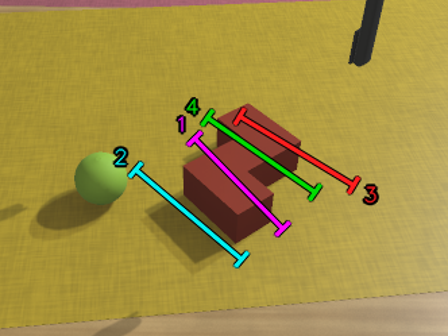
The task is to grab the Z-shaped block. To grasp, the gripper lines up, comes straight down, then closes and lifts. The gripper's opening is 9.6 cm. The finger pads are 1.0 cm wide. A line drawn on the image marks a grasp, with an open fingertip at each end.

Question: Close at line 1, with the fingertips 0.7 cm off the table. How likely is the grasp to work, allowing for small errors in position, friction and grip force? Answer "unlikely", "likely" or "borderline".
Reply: likely
